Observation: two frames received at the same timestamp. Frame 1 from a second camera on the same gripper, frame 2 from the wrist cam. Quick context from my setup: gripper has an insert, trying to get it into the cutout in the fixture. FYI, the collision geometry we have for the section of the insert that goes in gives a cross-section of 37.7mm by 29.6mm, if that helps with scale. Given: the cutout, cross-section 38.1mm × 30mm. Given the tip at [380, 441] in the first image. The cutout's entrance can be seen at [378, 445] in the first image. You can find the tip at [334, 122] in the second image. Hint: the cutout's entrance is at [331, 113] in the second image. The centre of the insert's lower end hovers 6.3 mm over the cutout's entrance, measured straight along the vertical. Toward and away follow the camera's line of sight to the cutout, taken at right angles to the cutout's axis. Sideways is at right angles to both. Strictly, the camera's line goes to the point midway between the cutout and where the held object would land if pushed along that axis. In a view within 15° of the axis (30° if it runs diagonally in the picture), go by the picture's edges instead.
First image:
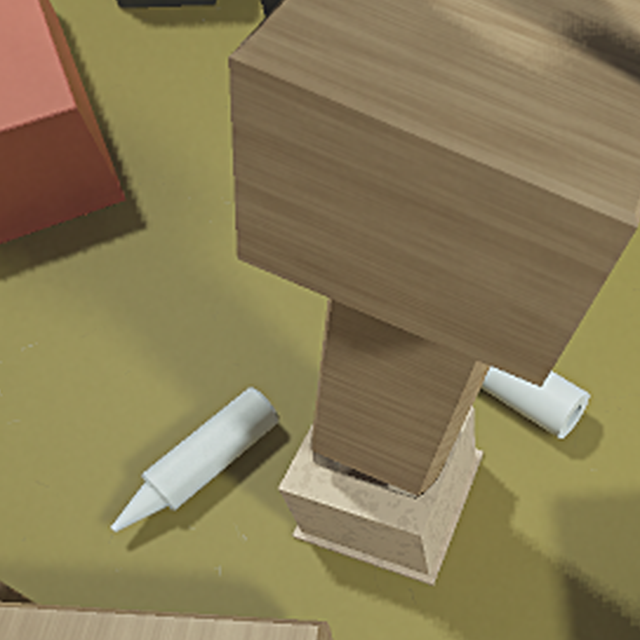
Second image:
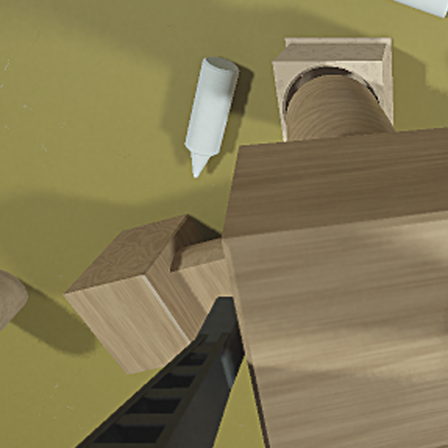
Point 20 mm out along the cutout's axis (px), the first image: [369, 410]
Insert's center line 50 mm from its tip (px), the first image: [408, 345]
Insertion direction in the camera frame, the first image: [0.03, 0.58, 0.81]
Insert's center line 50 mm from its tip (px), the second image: [350, 169]
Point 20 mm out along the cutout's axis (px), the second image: [324, 131]
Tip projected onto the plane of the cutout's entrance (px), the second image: [336, 116]
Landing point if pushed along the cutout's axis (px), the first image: [383, 451]
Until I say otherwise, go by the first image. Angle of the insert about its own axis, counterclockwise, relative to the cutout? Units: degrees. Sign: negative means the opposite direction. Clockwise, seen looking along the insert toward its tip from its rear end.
0
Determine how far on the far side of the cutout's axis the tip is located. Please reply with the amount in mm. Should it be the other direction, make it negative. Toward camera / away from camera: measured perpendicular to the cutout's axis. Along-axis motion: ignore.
-2.1
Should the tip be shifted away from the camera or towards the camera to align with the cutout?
Away
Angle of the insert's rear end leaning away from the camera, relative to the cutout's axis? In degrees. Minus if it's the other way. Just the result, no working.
-6
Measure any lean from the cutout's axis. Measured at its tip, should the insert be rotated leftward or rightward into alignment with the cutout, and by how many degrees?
Rightward, 13°
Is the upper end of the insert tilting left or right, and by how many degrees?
Right, 13 degrees
